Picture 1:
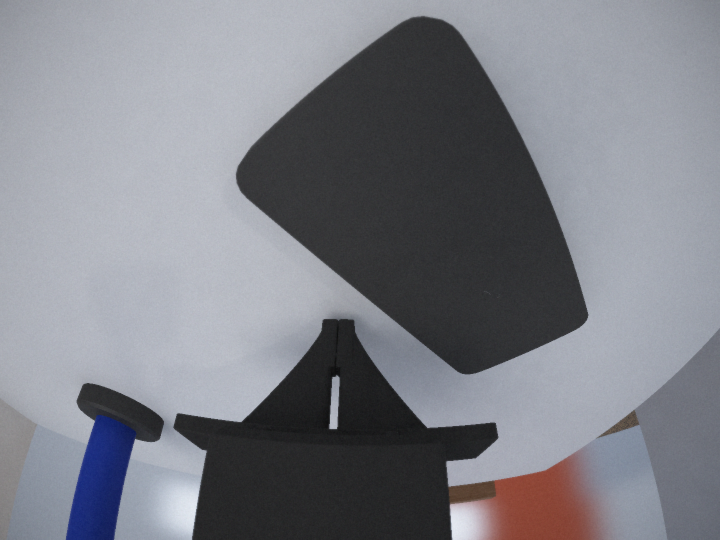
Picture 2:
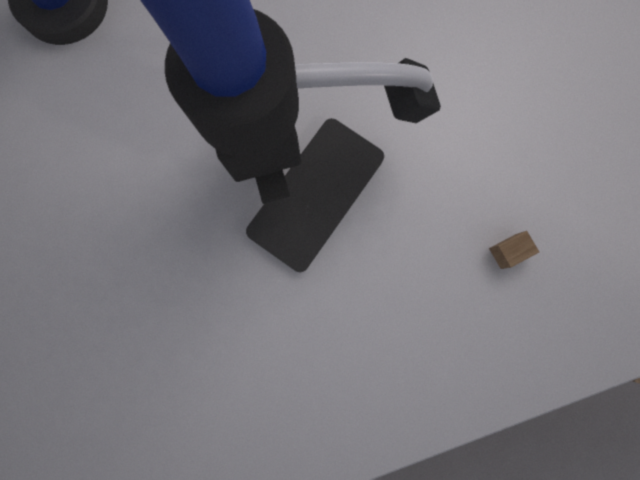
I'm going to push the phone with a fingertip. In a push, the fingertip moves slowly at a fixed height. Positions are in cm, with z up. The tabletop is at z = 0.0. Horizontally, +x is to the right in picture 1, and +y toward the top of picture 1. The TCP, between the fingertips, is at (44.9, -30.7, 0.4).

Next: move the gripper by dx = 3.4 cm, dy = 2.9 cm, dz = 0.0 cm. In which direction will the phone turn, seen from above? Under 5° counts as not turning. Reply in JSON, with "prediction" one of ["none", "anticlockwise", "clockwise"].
{"prediction": "none"}
